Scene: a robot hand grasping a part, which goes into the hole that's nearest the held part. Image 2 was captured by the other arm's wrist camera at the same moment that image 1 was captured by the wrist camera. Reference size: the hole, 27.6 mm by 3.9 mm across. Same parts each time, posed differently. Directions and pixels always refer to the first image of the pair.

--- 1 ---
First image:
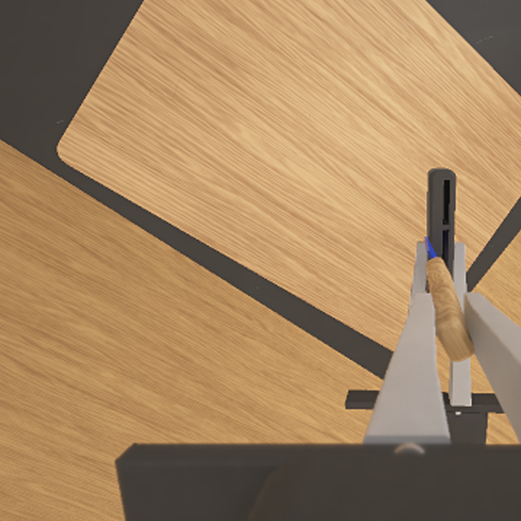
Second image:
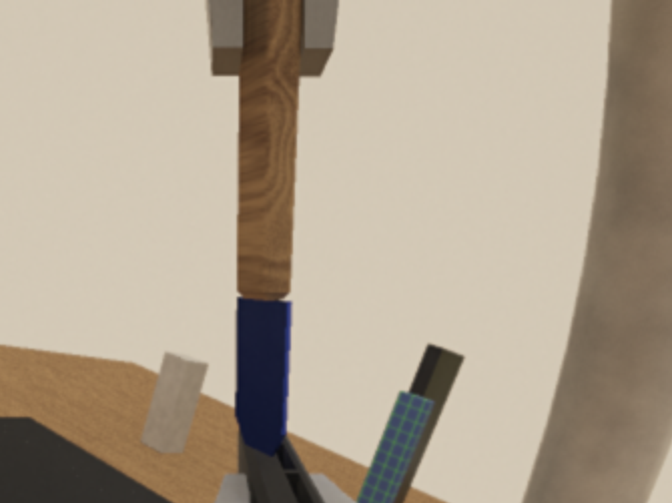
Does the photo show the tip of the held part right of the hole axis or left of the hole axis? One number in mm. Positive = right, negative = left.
-7.5
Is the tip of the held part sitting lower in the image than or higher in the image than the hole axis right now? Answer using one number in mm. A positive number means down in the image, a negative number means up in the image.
0.0
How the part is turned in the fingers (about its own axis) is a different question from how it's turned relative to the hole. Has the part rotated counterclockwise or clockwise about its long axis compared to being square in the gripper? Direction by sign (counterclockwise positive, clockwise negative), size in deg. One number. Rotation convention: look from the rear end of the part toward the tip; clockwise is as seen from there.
27.8
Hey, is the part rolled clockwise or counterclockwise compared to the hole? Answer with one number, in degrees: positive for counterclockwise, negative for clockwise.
27.8
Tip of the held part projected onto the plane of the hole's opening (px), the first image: (433, 250)
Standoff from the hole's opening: 1.8 mm

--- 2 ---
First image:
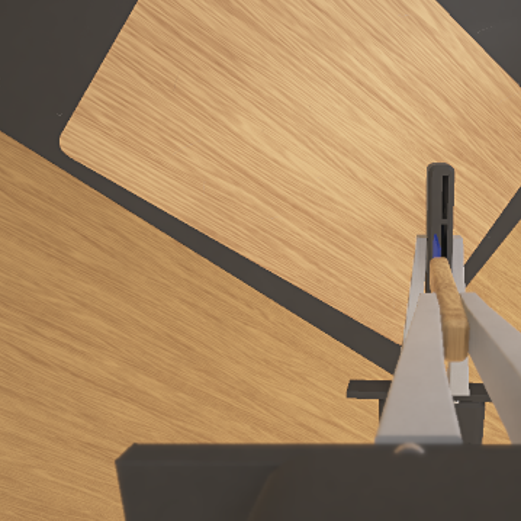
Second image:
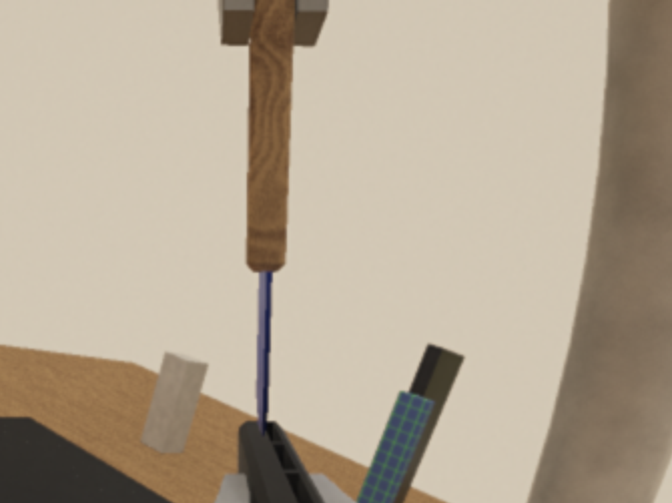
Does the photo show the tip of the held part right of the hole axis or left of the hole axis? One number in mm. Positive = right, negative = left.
-7.2
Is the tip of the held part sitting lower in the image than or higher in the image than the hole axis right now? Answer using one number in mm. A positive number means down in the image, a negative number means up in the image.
2.3
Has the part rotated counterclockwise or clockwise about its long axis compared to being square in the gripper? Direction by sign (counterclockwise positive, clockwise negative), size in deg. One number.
-1.0
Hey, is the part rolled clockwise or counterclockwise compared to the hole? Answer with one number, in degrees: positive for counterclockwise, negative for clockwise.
-1.0
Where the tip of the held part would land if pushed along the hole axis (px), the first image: (433, 248)
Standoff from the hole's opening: 8.8 mm
